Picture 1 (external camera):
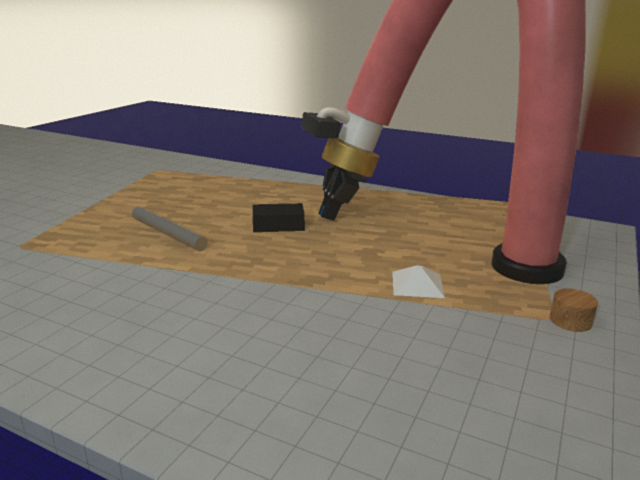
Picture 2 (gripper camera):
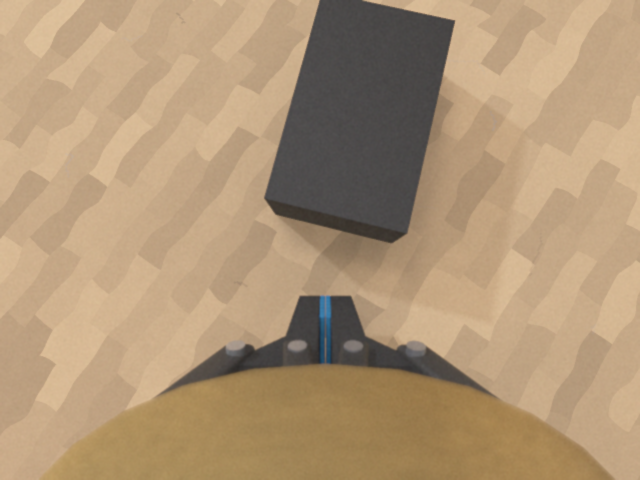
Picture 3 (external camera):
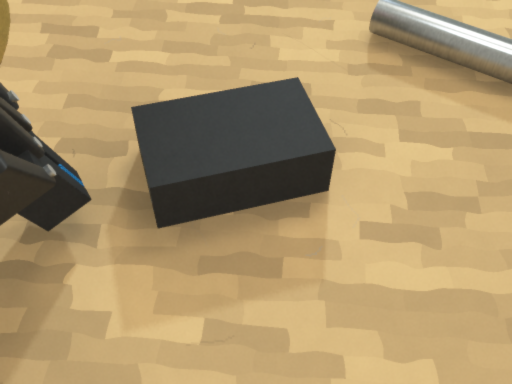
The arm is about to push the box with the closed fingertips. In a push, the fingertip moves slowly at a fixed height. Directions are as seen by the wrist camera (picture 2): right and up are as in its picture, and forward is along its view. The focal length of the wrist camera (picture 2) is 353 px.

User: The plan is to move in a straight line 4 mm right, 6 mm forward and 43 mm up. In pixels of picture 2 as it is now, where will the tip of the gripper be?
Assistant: [335, 204]

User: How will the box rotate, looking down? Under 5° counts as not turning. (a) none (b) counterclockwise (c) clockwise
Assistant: a

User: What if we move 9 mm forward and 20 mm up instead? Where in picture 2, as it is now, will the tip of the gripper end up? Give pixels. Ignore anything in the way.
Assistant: [325, 265]

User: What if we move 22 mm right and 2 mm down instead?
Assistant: [388, 329]

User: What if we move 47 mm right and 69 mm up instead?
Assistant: [456, 129]
